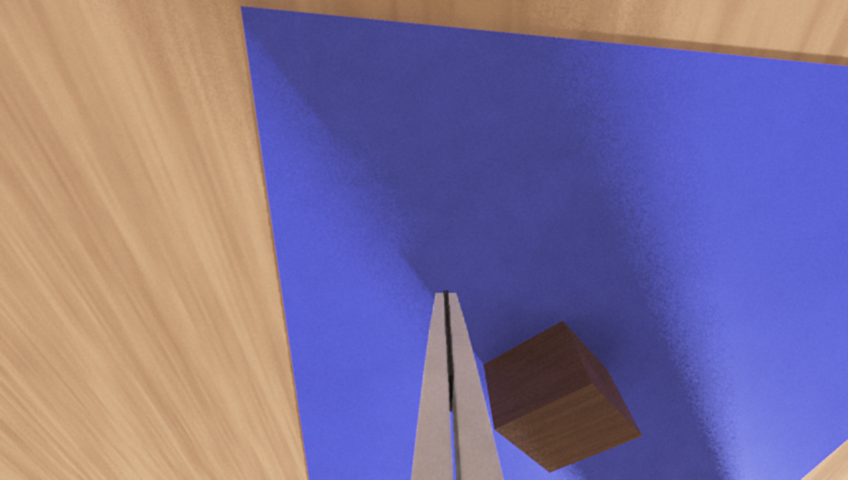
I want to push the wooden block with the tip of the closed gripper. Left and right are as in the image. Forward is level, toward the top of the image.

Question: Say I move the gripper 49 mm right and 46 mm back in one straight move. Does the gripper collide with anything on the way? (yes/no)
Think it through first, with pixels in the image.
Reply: Path of the gripper's tip: (445, 308) to (567, 399)
Height above the table: 26 mm to 26 mm
After 49 mm, a finger hits the wooden block at (548, 404).
Answer: yes
